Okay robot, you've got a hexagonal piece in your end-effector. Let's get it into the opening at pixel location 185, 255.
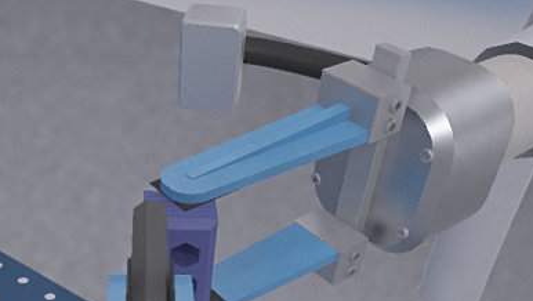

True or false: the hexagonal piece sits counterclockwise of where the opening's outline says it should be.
True.
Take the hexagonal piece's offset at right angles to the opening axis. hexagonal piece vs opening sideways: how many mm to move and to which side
8.6 mm, right
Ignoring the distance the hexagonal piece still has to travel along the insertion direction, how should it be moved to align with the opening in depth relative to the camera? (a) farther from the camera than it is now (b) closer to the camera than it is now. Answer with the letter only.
a
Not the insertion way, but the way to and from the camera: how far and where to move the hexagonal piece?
32.3 mm farther from the camera
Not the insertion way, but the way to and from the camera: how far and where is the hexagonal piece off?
32.3 mm too close to the camera
